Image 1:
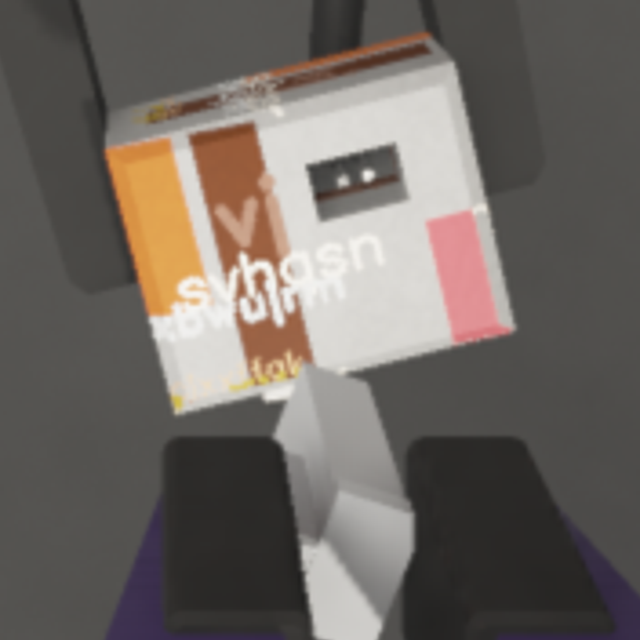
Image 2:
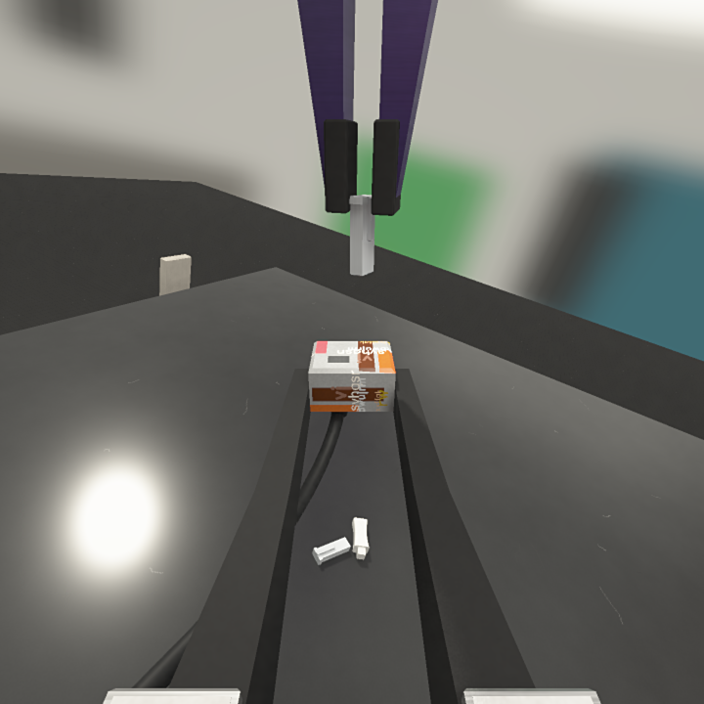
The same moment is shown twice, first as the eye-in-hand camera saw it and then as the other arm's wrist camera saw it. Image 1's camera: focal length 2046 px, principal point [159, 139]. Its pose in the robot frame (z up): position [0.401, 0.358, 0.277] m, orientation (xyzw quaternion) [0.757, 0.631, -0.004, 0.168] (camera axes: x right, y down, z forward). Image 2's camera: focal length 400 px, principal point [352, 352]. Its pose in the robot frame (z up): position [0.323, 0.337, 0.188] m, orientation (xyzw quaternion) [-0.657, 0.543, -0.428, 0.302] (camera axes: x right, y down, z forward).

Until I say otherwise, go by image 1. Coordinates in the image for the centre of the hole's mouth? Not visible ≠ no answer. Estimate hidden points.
[357, 182]

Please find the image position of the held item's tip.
[316, 418]

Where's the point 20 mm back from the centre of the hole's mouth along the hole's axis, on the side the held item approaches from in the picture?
[389, 249]

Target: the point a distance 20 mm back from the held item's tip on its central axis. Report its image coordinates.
[349, 548]

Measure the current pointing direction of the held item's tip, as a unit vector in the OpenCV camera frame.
[-0.02, -0.23, 0.97]

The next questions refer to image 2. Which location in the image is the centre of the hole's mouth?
[338, 359]

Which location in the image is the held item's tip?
[361, 273]

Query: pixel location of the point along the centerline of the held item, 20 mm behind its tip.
[362, 207]

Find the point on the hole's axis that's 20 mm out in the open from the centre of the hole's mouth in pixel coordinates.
[337, 302]

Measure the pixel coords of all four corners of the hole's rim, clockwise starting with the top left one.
[328, 356], [349, 356], [349, 362], [327, 362]

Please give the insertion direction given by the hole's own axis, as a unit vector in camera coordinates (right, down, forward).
[0.00, 0.89, 0.45]

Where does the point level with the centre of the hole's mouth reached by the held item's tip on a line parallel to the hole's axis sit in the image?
[361, 348]

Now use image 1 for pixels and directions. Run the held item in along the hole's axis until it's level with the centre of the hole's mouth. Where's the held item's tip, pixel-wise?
[286, 301]

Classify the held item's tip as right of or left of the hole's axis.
left

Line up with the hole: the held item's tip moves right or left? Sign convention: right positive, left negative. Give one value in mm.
8.3

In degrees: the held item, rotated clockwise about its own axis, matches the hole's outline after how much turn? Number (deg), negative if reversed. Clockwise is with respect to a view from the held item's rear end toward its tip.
56

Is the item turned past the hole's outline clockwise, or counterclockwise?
counterclockwise

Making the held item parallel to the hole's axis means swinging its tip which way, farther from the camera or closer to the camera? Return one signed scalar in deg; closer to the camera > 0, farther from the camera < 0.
-2

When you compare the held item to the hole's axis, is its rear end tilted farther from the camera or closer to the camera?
farther

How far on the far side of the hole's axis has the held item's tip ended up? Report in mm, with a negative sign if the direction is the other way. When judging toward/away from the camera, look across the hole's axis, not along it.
7.2

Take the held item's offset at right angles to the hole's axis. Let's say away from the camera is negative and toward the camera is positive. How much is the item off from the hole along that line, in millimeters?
-7.2 mm

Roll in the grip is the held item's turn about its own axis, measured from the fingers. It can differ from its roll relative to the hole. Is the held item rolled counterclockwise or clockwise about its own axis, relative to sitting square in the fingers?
clockwise
